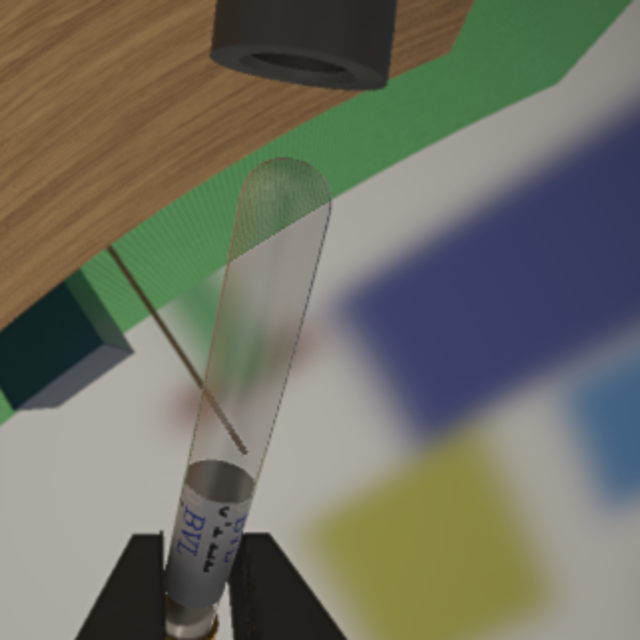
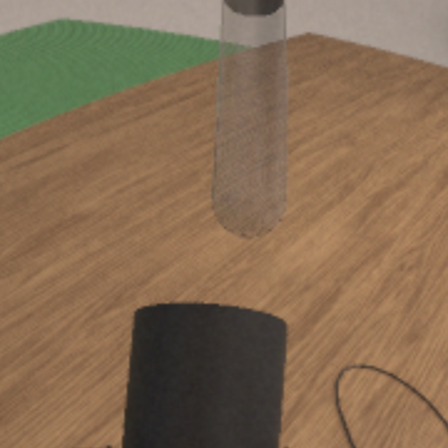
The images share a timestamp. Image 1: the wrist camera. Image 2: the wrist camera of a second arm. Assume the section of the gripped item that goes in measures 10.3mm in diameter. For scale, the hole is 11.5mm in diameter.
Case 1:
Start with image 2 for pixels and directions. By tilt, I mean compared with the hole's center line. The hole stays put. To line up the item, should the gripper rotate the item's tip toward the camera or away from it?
Rotate the tip 4° away from the camera.

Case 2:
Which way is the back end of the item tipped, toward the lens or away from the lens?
Away from the lens

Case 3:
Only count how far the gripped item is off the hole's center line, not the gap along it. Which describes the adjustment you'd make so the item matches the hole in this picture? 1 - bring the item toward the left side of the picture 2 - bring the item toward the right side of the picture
1

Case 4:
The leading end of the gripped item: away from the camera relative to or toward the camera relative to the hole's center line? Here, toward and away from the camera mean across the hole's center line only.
toward
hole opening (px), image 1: [298, 69]
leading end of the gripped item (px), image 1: [295, 159]
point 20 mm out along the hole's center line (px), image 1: [276, 224]
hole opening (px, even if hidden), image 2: [210, 321]
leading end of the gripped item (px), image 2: [247, 234]
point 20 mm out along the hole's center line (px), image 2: [220, 184]
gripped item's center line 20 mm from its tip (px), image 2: [251, 111]
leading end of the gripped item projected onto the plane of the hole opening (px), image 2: [242, 319]
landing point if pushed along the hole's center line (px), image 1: [308, 61]

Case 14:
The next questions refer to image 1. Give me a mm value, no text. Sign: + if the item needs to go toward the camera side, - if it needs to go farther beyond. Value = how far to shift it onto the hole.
-5.0

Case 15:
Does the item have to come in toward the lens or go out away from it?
out
